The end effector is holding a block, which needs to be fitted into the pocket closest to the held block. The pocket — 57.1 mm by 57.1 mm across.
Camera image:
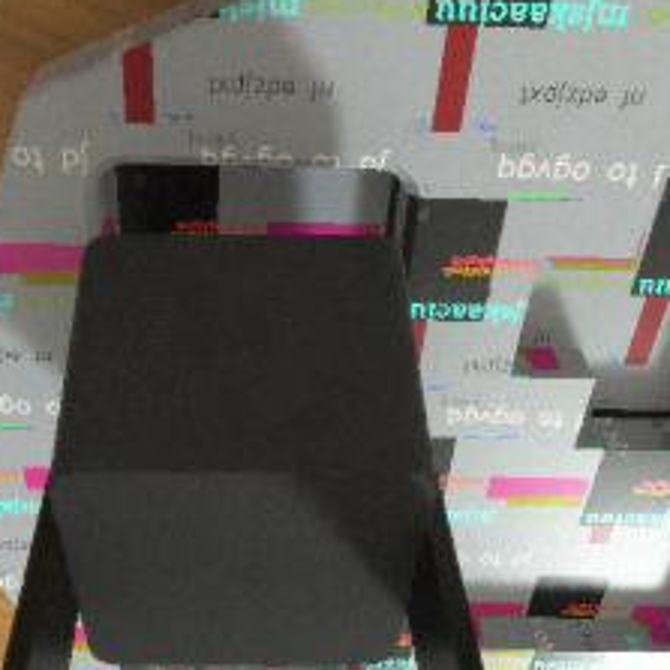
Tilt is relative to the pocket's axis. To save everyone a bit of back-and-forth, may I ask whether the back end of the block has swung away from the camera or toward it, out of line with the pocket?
Away
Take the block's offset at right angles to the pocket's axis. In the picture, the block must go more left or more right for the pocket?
More right
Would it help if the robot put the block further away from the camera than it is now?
No
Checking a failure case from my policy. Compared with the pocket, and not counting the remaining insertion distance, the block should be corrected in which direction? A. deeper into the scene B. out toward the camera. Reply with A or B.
B
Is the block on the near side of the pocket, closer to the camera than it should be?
No
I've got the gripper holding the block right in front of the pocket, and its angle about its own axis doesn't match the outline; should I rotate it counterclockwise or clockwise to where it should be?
Rotate it 2° clockwise.
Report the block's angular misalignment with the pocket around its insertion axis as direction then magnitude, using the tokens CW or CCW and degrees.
CCW 2
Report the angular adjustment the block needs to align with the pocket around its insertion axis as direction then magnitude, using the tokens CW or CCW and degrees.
CW 2
